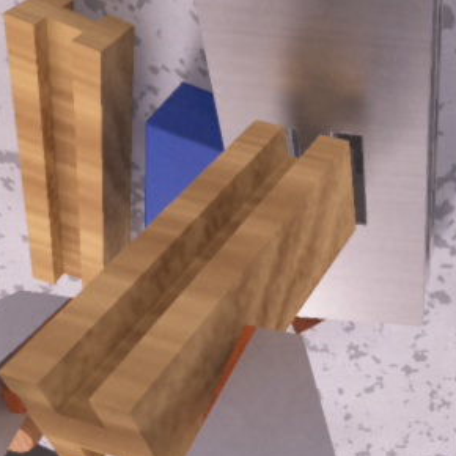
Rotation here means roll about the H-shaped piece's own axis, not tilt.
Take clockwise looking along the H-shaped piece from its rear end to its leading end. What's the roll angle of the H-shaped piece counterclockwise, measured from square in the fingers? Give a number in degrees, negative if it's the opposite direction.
6

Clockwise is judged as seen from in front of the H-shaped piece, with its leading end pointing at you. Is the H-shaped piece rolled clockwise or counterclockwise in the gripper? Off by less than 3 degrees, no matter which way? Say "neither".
Clockwise

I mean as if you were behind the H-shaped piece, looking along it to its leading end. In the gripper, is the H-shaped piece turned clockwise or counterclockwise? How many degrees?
Counterclockwise, 6 degrees

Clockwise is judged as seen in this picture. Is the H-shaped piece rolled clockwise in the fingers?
No
